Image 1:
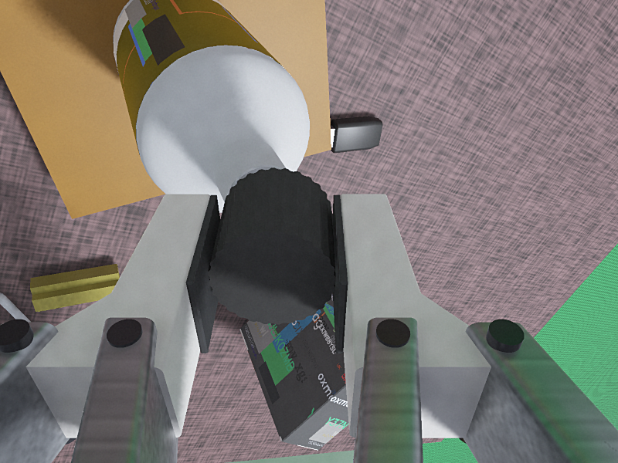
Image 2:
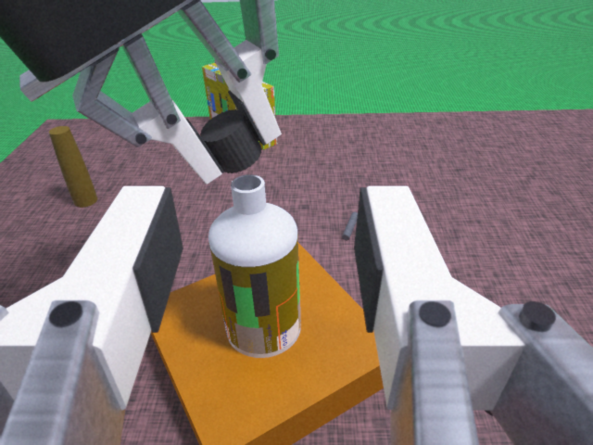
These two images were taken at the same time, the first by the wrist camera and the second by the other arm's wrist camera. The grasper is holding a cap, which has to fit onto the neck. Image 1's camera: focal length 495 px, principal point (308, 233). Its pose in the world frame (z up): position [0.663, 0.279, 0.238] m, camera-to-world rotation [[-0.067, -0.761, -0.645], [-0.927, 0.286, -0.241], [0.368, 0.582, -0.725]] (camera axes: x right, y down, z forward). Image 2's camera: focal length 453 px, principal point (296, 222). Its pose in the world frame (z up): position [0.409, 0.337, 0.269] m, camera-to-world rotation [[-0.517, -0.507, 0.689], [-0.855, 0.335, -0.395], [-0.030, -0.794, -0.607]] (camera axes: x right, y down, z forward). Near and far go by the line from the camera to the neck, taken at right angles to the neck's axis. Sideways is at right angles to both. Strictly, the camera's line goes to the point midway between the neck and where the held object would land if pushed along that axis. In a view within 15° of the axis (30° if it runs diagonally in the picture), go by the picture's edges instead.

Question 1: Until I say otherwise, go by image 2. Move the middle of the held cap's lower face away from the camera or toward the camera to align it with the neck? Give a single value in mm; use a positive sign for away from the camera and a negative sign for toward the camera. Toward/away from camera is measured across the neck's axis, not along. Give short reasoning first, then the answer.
Image 2: leading end at (241, 157), neck at (247, 183)
Image 1: leading end at (278, 214), neck at (262, 197)
Let g be the gap along the axis, d the offset away from image 2's camera, and s the offset to the right in image 2
s ≈ -1.8 mm
In image 2 it looks 13.3 mm out along the axis: 0.85 g + 0.53 d = 13.3
In image 1 it looks 4.8 mm out along the axis: 0.61 g - 0.62 d + 0.5 s = 4.8
Solving: g = 13.3 mm, d = 3.8 mm
=> -3.8
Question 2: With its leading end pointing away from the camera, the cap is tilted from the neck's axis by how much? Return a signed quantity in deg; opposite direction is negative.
6
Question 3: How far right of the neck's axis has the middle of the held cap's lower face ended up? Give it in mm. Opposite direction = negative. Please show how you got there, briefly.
Leading end at (241, 157), neck at (247, 183)
Gap along the axis ≈ 13.3 mm
Pushed straight on, it lands at (243, 179)
Its miss has a component of 3.4 px left
Scale that way ≈ 1.93 px/mm
Offset = 3.4 / 1.93 = 1.8 mm
=> -1.8
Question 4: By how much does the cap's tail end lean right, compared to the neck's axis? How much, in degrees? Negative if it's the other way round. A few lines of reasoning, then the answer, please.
Leading end at (241, 157)
20 mm back along its center line: (222, 126)
If it were straight, that would be at (236, 120)
The difference has a component of 14.9 px left
At about 2.11 px/mm, that's 14.9 / 2.11 = 7.1 mm
Its tail end leans asin(7.1 / 20) = 21° that way, so its leading end points right
=> -21
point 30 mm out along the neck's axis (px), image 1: (308, 278)
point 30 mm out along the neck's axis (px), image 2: (241, 129)
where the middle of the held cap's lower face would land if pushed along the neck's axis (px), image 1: (259, 183)
